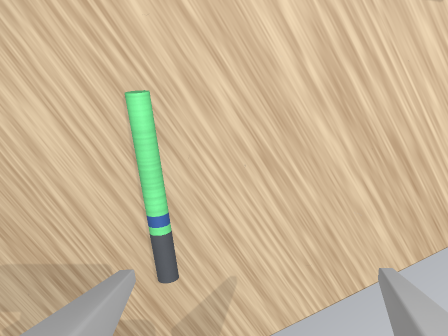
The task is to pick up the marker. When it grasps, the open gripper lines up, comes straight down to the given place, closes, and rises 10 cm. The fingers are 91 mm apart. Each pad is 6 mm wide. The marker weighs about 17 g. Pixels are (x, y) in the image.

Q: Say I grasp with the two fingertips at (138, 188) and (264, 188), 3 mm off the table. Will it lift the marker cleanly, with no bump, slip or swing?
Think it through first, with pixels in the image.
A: Way in: clear.
The fingers overlap it by 13 mm from their tips.
Width at the pads: 15 mm
Once gripped, the pads press on it about 5° from head-on.
Weight: about 17 g
Center of mass: (154, 193), 2 mm horizontally from the middle of where it's gripped
The pads can hold that.
Answer: Yes.
